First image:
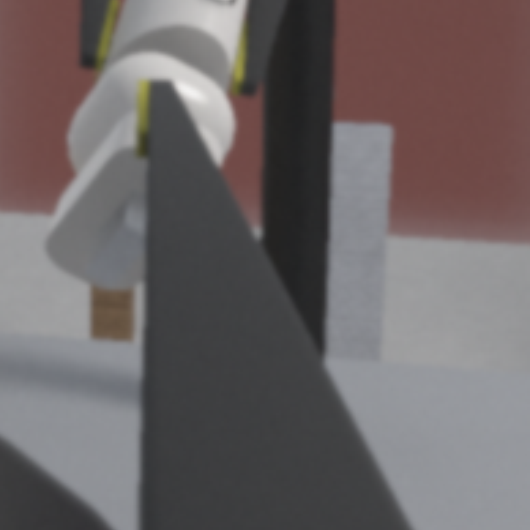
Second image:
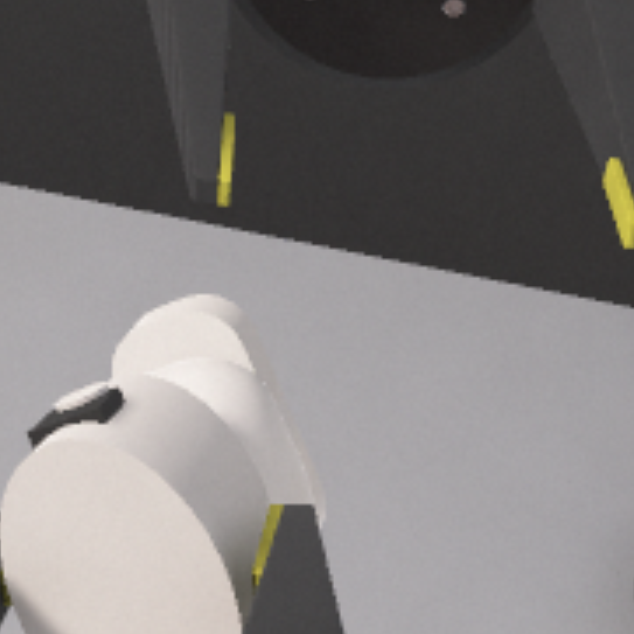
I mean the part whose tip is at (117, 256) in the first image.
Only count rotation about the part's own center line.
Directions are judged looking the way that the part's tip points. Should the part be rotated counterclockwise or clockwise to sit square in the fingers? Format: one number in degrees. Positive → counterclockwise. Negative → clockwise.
-21.0
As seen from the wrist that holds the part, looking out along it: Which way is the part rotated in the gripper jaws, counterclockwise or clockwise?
Counterclockwise
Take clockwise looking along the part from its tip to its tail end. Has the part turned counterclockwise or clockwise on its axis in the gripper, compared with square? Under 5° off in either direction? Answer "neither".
Clockwise
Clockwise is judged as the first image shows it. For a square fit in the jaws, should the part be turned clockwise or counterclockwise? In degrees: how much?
Counterclockwise, 21.0°
